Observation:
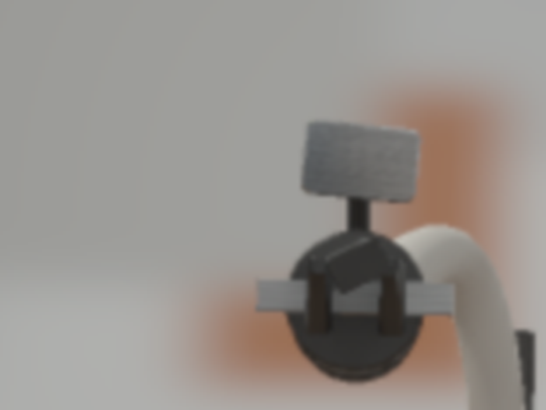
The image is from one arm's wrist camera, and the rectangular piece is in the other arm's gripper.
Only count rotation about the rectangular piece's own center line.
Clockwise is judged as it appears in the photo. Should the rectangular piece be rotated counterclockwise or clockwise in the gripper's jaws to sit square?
clockwise

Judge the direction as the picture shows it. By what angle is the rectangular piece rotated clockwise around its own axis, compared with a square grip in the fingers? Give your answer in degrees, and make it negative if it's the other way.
-27

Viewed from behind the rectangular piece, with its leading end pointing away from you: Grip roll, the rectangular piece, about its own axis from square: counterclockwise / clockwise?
clockwise

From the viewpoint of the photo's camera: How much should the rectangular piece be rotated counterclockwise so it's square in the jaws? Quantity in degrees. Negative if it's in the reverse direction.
-27

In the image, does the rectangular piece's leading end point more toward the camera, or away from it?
toward
